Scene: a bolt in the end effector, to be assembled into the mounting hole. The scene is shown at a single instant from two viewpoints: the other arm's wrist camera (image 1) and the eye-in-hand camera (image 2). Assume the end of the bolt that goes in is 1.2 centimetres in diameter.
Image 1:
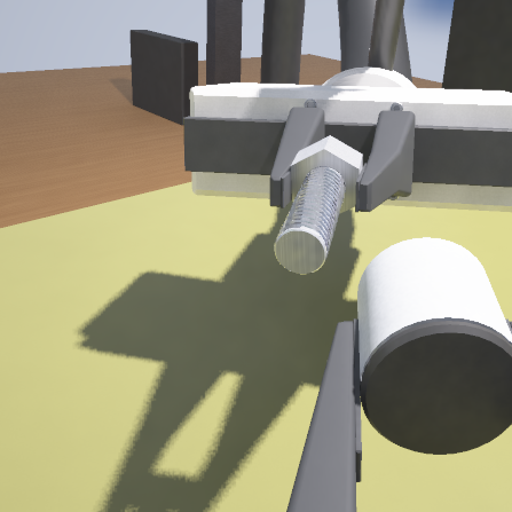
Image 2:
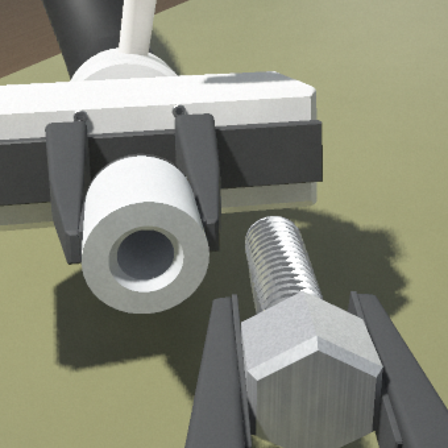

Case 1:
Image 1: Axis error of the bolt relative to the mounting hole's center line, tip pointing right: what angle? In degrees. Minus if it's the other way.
-7

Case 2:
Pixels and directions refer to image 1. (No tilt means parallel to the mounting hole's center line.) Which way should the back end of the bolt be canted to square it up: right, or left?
It should be canted left.
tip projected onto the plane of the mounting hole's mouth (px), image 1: (297, 270)
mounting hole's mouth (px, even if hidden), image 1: (422, 295)
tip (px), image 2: (272, 240)
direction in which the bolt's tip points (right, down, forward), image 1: [-0.12, 0.39, -0.91]
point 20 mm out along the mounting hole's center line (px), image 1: (412, 246)

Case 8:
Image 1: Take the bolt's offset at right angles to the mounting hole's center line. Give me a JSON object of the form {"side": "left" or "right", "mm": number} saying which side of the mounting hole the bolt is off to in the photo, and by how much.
{"side": "left", "mm": 25.8}

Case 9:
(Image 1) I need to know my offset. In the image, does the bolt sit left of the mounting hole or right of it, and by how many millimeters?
Left of it, 25.8 mm

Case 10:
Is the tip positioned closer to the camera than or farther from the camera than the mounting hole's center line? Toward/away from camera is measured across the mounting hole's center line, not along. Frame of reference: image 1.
closer

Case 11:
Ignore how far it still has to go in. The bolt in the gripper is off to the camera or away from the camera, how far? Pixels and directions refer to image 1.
To the camera, 7.3 mm.
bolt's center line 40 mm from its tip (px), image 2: (306, 374)
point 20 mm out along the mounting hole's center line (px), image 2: (152, 316)
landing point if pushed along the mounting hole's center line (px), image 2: (264, 224)
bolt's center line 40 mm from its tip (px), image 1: (327, 177)
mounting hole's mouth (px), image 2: (146, 259)
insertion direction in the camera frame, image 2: [-0.14, -0.32, 0.94]
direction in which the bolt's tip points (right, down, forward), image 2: [-0.02, -0.31, 0.95]
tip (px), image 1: (299, 252)
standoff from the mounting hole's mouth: 7.0 mm

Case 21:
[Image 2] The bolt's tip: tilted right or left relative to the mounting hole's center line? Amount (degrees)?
right, 7 degrees

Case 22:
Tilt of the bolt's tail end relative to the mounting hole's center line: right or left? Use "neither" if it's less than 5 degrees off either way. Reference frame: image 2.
left
